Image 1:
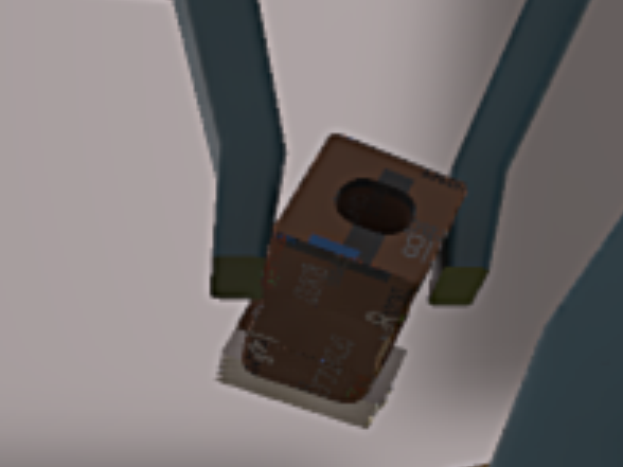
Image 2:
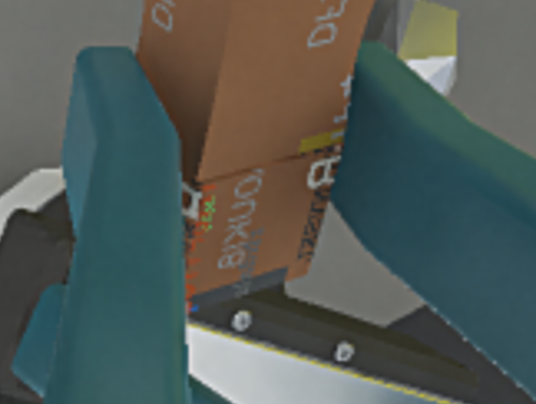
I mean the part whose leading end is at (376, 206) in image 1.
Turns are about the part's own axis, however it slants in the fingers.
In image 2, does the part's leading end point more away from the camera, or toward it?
away
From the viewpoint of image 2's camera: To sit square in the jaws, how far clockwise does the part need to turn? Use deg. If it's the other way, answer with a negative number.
19
